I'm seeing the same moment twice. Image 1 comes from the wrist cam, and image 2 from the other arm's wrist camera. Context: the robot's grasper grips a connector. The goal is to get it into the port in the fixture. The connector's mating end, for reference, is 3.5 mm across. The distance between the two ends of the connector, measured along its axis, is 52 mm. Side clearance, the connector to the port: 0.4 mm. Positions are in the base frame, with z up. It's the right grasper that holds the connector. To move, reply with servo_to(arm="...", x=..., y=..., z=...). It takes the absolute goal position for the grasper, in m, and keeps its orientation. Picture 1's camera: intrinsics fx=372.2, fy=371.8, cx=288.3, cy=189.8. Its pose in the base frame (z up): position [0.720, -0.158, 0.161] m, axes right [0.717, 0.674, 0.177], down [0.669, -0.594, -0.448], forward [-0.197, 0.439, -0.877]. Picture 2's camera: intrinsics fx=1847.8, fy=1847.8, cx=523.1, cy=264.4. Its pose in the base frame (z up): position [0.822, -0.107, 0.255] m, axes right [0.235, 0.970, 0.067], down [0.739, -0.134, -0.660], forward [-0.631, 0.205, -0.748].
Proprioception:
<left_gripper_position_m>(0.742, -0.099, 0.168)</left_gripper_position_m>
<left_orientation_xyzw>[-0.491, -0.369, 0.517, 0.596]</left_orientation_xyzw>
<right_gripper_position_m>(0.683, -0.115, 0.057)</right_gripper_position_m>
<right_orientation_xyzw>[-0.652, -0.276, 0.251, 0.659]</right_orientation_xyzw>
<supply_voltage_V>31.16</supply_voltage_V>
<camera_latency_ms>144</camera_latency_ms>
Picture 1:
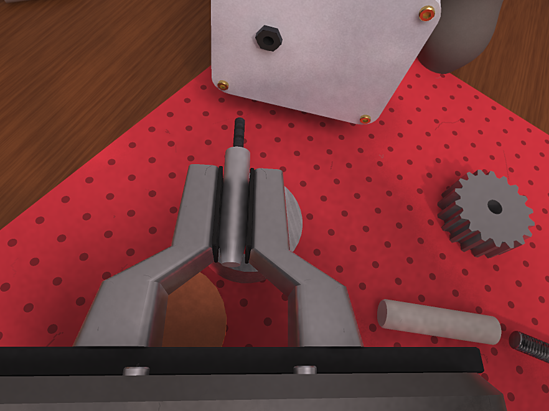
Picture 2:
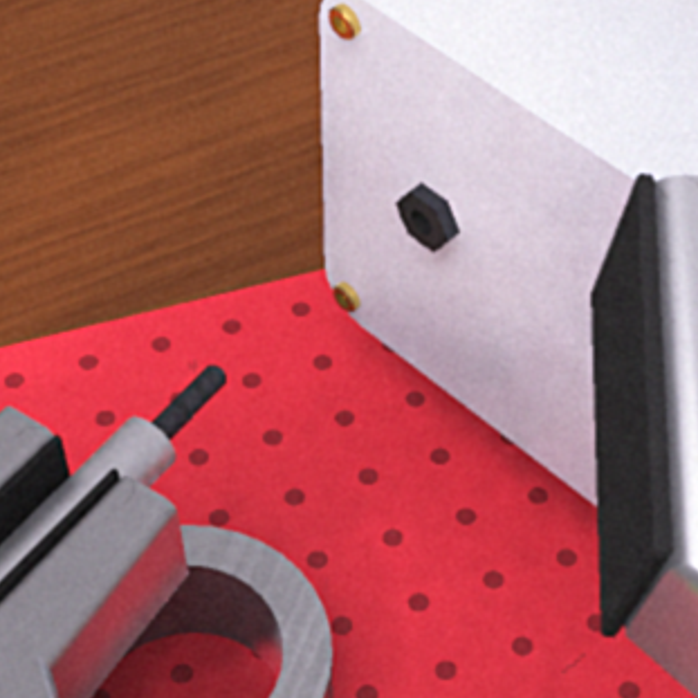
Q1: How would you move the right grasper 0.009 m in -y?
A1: servo_to(arm="right", x=0.683, y=-0.124, z=0.057)
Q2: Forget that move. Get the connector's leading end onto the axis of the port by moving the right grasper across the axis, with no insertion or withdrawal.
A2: servo_to(arm="right", x=0.686, y=-0.113, z=0.062)
